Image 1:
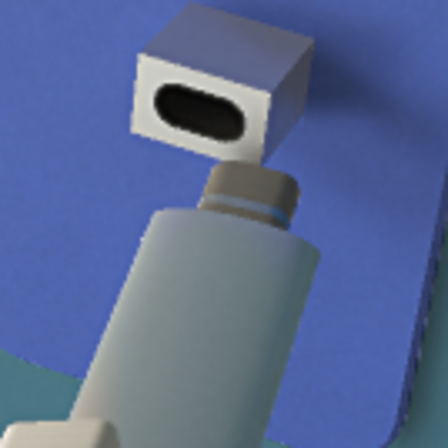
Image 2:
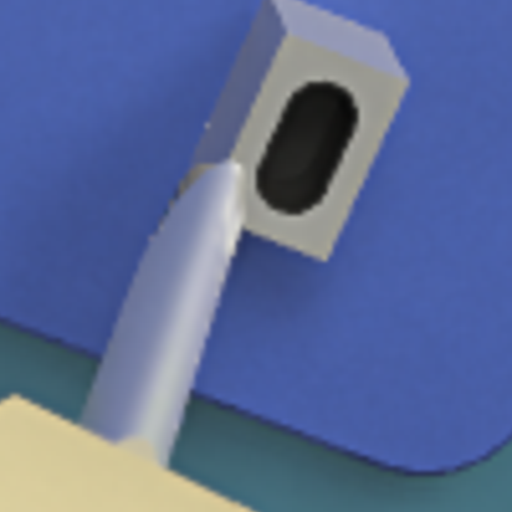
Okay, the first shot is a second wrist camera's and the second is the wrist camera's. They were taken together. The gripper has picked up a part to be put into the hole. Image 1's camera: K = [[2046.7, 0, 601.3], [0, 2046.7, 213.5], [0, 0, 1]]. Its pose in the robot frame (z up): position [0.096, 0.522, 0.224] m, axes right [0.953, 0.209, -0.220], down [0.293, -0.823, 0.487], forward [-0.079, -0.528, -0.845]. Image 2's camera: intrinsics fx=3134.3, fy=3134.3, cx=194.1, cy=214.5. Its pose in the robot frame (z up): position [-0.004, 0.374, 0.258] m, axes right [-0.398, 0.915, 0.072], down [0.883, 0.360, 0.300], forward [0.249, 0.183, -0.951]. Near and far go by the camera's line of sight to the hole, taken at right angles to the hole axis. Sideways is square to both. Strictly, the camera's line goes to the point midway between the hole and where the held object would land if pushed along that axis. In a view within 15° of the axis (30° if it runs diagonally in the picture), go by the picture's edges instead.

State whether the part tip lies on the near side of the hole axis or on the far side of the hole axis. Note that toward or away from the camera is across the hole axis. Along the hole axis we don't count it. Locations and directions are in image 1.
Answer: far side
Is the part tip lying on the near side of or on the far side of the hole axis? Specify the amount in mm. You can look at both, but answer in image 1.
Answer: 1.4 mm to the far side
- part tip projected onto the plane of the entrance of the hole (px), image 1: (261,176)
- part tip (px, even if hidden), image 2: (198,219)
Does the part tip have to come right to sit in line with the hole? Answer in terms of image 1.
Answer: no
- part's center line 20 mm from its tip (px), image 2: (155,343)
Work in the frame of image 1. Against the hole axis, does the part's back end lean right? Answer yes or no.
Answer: yes
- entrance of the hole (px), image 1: (199,112)
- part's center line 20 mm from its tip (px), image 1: (205,323)
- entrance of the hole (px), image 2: (306,148)
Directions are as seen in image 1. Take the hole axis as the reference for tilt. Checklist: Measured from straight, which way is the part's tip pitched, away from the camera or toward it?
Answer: The tip is pitched 4° toward the camera.
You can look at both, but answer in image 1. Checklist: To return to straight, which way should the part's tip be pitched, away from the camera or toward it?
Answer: The tip should be pitched 4° away from the camera.
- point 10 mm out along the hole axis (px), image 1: (158,161)
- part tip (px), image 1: (256,181)
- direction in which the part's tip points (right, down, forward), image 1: [0.10, -0.65, 0.76]
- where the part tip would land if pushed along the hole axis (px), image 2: (197,214)
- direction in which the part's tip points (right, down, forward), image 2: [0.13, -0.37, 0.92]
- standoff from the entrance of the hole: 1.2 mm
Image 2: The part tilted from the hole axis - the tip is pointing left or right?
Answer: right
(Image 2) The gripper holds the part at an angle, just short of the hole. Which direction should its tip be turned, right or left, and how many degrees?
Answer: Left, 12 degrees
